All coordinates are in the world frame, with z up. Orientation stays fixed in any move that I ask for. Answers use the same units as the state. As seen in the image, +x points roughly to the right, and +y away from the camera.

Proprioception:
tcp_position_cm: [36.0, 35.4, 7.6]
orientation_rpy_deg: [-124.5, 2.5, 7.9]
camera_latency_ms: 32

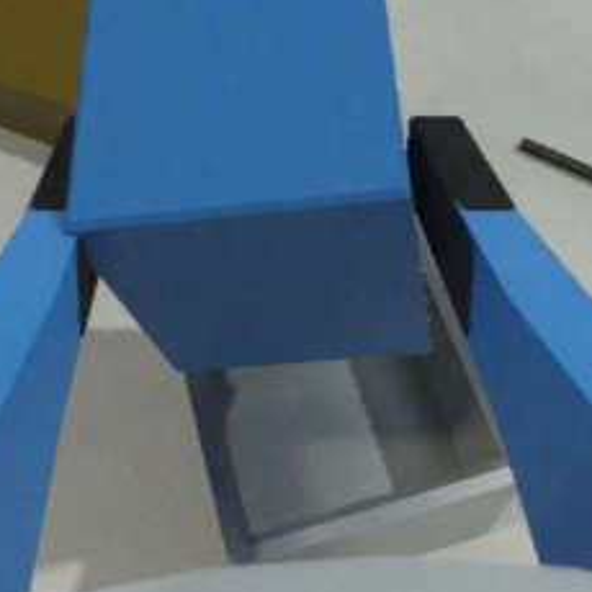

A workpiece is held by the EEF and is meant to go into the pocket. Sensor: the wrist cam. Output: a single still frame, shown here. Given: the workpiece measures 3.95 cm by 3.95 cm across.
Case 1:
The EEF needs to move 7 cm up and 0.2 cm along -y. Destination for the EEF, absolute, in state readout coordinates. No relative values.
[36.0, 35.2, 14.6]

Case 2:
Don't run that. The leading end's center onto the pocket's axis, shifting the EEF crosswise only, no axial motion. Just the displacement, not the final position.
[0.8, -0.9, 0.0]
